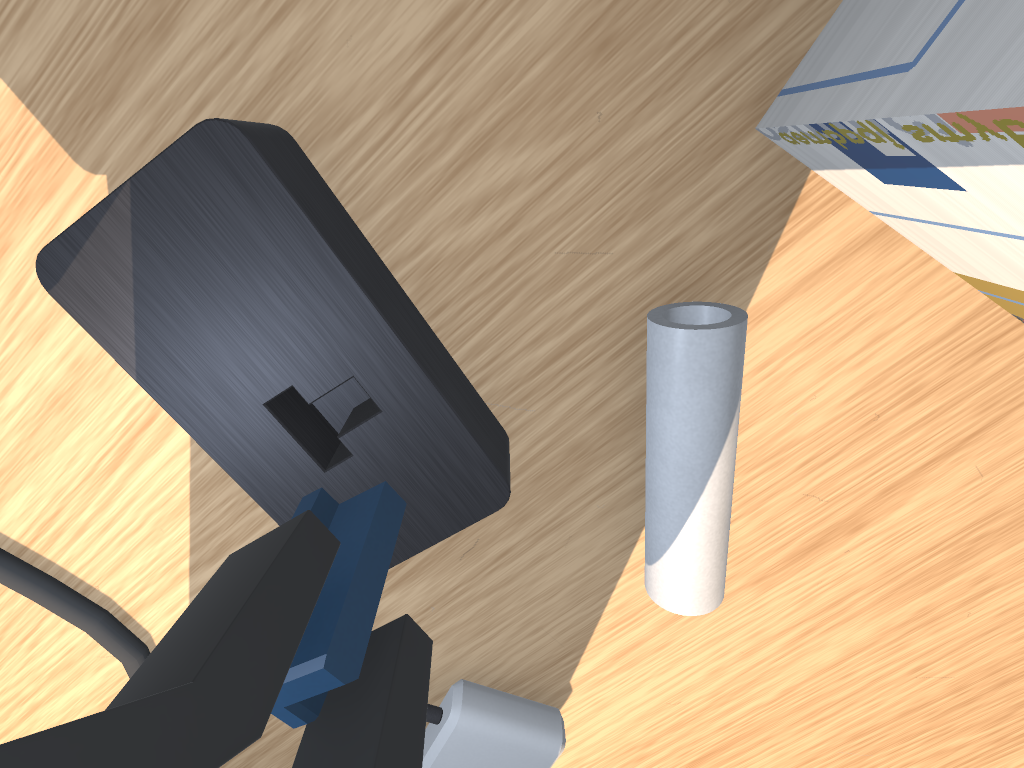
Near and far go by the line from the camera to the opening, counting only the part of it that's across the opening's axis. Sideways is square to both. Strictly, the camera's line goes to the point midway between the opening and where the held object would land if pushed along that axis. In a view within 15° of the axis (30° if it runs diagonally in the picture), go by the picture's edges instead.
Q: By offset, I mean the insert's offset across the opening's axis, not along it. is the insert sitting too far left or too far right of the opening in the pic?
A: too far right
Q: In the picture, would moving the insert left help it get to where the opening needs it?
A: Yes
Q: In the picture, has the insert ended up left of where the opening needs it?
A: No
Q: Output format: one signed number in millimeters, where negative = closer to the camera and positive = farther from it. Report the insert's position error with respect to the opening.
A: 7
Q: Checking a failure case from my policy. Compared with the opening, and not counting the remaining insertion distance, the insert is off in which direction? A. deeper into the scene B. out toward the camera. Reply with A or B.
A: A
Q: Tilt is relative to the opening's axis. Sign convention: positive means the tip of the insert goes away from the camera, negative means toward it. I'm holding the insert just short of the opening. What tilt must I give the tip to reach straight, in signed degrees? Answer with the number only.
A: 8
